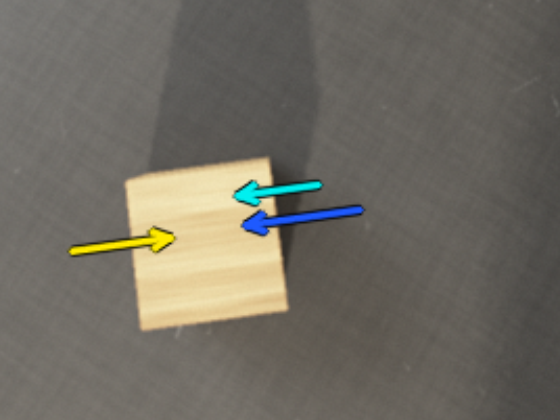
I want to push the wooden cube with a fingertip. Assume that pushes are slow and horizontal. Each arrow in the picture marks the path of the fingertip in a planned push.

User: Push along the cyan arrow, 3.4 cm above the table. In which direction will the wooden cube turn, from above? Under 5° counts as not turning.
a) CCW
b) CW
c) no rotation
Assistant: a
